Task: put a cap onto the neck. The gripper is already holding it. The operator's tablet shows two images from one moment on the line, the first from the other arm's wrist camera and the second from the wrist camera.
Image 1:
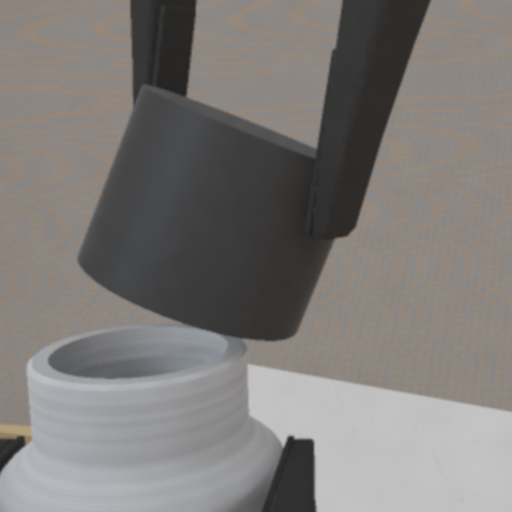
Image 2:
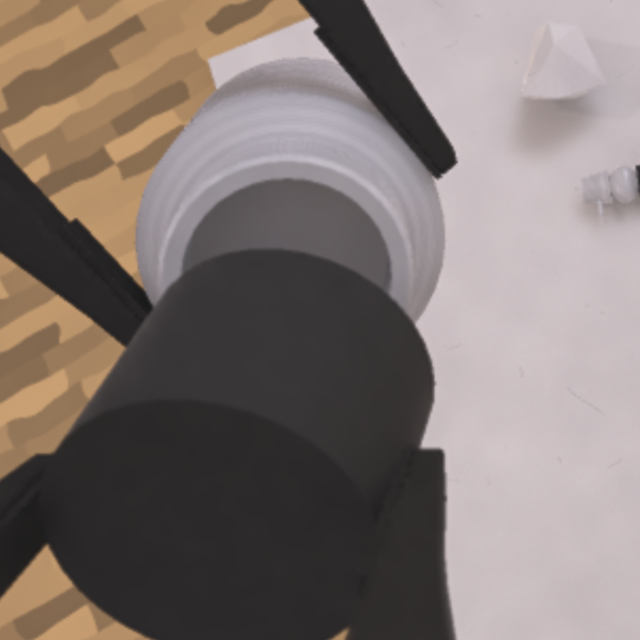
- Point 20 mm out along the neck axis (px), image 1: [133, 230]
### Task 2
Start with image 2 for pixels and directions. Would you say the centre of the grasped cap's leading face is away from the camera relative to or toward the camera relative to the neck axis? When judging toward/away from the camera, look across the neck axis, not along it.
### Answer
Away
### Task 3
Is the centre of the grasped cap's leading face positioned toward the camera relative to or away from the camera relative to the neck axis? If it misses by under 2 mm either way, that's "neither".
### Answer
Away
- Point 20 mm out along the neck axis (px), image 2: [280, 323]
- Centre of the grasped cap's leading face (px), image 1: [191, 293]
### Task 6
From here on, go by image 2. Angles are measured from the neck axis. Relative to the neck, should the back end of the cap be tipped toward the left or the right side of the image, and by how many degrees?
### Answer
Toward the right side, 12 degrees
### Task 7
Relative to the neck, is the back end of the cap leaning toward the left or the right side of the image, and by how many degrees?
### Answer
Toward the left side, 12 degrees
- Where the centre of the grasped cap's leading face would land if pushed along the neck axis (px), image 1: [192, 335]
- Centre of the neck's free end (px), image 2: [288, 278]
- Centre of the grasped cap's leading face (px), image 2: [291, 371]
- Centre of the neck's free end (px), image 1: [140, 350]
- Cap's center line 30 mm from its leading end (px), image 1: [254, 131]
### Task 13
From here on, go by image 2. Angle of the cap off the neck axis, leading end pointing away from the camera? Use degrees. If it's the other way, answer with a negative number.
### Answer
-20
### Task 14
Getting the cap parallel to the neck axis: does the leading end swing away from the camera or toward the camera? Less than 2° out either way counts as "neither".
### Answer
Away
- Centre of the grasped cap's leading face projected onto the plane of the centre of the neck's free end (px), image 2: [293, 352]
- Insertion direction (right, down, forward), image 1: [0.00, 0.99, 0.16]
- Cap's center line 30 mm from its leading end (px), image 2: [212, 534]
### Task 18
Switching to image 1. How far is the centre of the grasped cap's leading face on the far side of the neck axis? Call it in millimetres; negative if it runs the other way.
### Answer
6
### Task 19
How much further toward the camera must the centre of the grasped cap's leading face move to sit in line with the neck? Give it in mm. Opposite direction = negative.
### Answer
6
